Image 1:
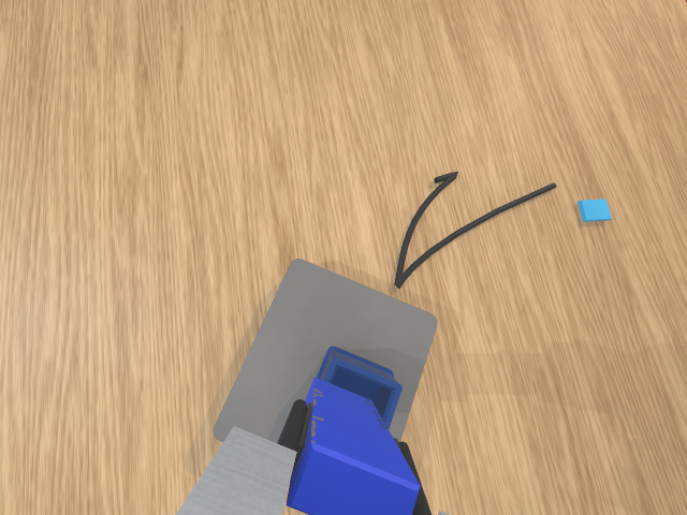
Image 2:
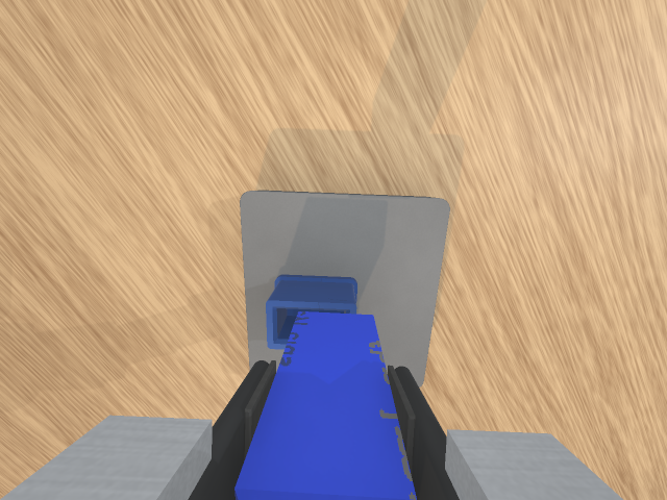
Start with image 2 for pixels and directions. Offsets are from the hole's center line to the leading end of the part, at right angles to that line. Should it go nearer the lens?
No
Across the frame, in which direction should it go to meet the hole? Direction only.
left
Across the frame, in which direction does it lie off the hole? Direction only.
right
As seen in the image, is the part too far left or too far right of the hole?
Too far right
